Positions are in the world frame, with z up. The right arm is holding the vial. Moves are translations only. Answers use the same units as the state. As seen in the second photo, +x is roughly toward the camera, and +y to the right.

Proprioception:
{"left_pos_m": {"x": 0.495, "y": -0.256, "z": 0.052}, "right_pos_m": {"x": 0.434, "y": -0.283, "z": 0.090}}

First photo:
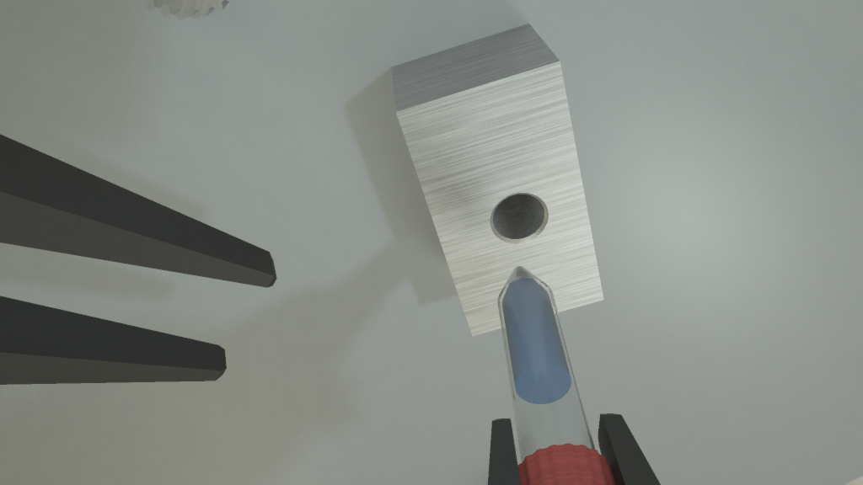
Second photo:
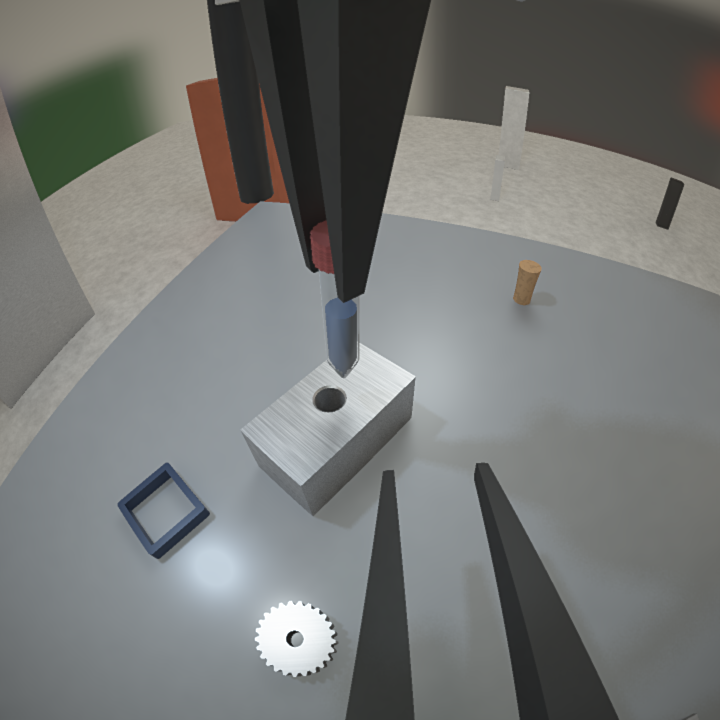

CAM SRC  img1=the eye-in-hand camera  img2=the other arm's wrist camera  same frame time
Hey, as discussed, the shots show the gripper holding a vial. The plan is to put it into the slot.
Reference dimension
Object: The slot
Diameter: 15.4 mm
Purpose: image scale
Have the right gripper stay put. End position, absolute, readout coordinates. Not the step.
{"x": 0.434, "y": -0.283, "z": 0.090}
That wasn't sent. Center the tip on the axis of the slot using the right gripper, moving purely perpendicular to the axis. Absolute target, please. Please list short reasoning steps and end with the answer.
Now at {"x": 0.434, "y": -0.283, "z": 0.090}
Move by {"x": 0.001, "y": -0.008, "z": 0.000}
x: 0.434 + 0.001 = 0.435
y: -0.283 - 0.008 = -0.291
z: 0.090 + 0.000 = 0.090
Answer: {"x": 0.435, "y": -0.291, "z": 0.090}
